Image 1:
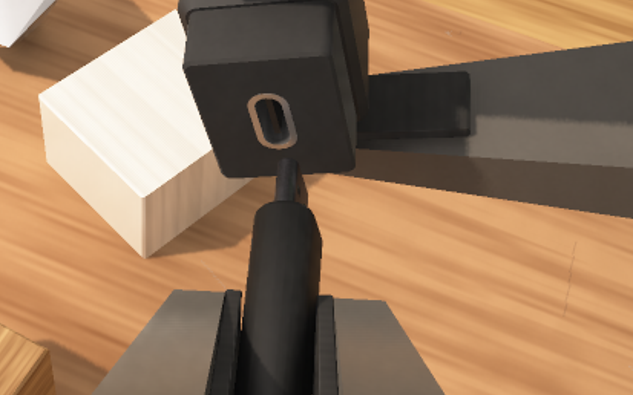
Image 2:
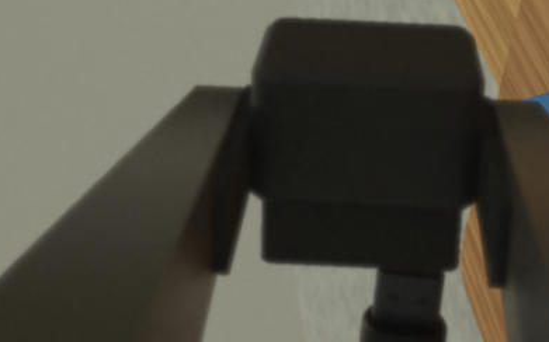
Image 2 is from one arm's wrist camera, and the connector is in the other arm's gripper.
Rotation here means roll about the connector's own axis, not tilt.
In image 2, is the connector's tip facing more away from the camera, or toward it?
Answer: toward

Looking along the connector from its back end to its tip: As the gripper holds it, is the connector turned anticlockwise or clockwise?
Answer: anticlockwise

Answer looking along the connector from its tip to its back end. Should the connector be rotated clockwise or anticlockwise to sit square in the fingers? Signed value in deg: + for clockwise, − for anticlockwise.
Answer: -14
